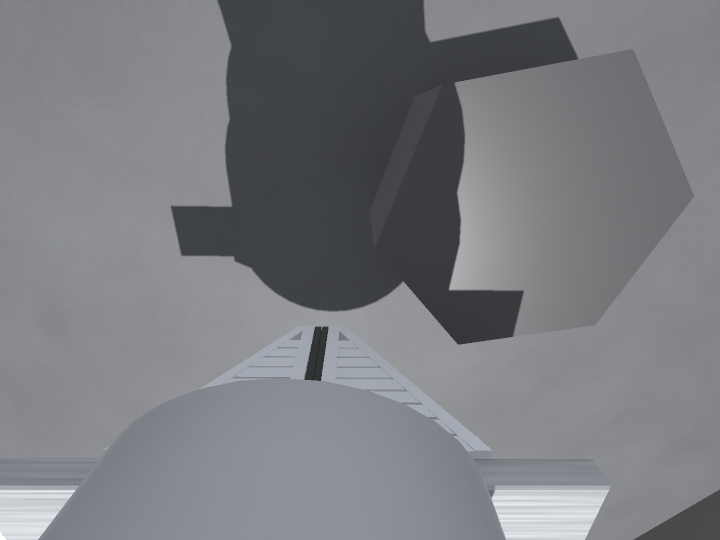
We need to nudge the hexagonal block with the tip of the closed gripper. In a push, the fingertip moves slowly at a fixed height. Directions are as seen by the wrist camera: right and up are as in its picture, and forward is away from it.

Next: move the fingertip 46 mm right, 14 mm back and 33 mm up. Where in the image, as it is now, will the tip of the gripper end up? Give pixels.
[478, 244]

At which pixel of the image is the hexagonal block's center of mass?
[500, 205]

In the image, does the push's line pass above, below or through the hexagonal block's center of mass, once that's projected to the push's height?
Through it

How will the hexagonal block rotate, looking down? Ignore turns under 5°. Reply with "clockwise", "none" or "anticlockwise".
none
